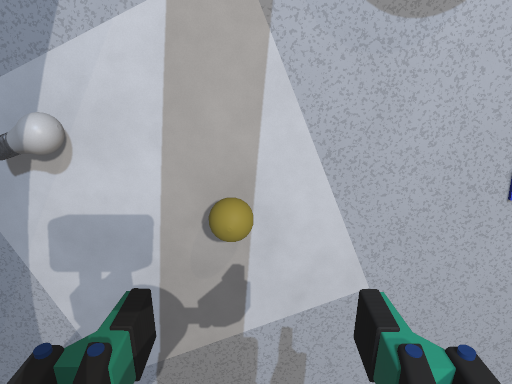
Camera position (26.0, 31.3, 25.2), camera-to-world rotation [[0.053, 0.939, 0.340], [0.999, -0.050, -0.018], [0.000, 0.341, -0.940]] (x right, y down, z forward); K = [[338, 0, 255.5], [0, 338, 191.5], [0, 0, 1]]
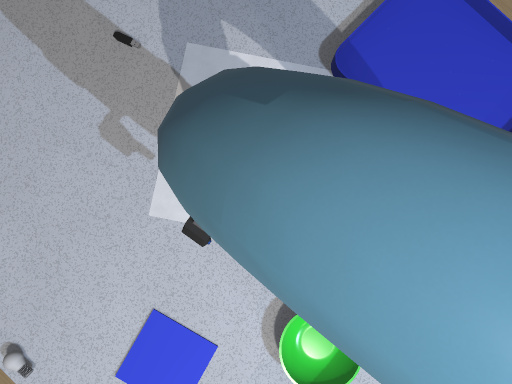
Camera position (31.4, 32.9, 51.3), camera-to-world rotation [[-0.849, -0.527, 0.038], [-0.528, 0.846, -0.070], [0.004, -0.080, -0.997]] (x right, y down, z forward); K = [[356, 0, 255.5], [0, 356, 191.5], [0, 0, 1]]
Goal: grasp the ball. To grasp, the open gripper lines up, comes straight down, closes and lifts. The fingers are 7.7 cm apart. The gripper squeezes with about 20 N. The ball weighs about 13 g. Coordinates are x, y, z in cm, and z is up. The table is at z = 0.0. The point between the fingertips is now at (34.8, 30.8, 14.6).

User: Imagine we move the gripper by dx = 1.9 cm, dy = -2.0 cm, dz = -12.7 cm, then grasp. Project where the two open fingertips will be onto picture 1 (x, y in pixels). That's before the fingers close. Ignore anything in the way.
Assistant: (179, 220) and (281, 221)

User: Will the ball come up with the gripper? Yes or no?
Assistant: Yes
